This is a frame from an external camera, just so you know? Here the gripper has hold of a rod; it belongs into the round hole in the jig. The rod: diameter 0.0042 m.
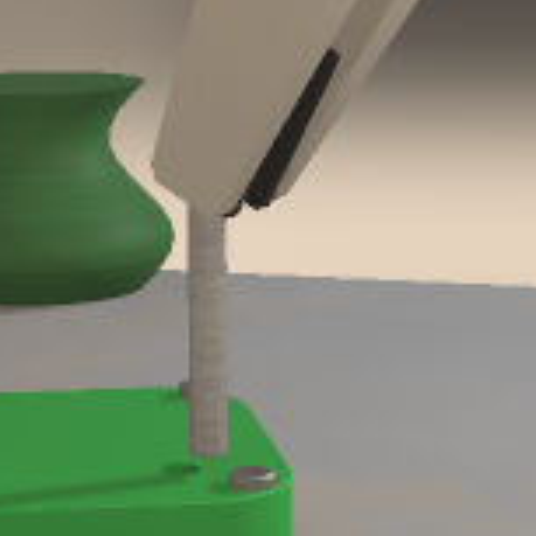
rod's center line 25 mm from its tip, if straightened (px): [207, 228]
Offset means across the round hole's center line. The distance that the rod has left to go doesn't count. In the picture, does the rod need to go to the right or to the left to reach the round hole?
It needs to go to the left.
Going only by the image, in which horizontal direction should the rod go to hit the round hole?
Leftward
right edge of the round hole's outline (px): [200, 469]
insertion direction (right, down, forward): [0.02, 0.97, 0.23]
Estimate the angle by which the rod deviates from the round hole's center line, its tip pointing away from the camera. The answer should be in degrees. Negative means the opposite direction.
0
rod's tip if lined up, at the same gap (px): [178, 449]
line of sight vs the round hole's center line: 75°
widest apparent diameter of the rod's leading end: 38 px
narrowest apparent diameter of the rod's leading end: 10 px
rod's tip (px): [208, 454]
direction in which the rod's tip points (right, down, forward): [0.02, 0.97, 0.23]
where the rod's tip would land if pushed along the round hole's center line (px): [208, 474]
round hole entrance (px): [178, 469]
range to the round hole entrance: 25.7 cm
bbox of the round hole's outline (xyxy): [155, 463, 200, 475]
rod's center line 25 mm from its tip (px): [207, 228]
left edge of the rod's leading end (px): [189, 454]
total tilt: 0°
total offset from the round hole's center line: 3.9 mm
